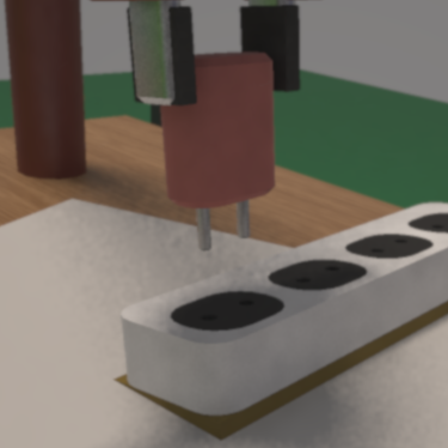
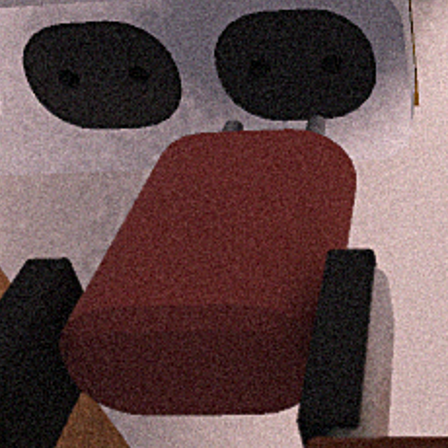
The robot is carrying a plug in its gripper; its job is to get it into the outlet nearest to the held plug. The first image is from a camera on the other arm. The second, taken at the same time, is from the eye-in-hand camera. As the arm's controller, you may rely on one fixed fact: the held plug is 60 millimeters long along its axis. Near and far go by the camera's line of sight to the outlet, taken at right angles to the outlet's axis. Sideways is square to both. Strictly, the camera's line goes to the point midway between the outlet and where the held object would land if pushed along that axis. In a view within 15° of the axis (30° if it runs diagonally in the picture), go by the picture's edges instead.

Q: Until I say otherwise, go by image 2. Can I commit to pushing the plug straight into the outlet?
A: Yes. It's lined up and straight, so slide it straight in.
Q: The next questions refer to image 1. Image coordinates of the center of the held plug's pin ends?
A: (225, 243)
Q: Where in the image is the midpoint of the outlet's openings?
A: (228, 309)
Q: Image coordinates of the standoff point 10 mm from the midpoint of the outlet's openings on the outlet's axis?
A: (226, 282)
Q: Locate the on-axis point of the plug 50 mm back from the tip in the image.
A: (217, 89)
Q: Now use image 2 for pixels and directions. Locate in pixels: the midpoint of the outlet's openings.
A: (295, 67)
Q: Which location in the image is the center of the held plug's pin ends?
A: (276, 124)
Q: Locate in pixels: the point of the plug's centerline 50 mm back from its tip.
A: (209, 315)
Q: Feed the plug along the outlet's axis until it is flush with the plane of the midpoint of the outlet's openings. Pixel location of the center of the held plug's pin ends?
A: (295, 67)
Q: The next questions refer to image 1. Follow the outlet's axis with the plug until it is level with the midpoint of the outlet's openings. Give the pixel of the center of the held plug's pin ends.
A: (228, 309)
